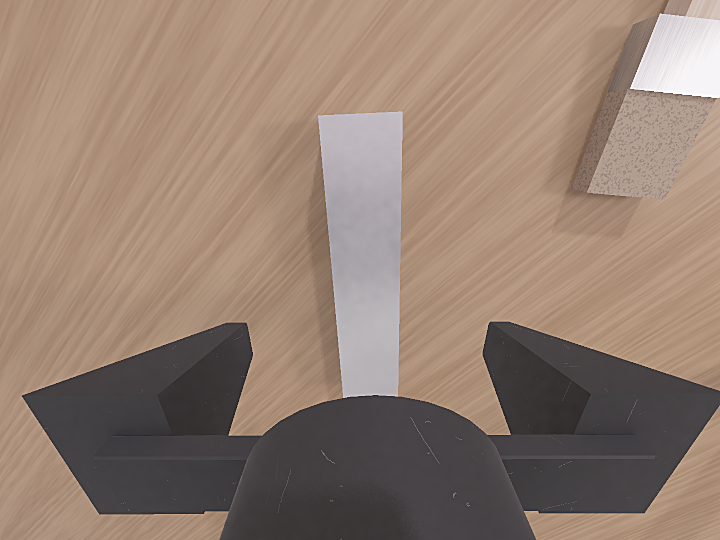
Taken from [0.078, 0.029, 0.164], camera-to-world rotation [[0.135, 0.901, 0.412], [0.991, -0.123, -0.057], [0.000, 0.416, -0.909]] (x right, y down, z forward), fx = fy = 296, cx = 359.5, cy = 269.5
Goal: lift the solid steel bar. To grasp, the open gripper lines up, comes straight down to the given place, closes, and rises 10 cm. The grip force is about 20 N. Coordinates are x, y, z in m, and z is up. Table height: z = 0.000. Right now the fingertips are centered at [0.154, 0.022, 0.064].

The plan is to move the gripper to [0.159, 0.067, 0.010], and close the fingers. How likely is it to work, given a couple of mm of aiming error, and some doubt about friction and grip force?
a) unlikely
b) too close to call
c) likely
a

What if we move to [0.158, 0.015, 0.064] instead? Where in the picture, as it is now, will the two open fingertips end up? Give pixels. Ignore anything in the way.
[236, 346] and [468, 346]

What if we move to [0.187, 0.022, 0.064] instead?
[270, 395] and [482, 394]

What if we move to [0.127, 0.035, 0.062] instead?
[264, 274] and [521, 273]

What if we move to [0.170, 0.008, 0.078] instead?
[214, 395] and [461, 395]
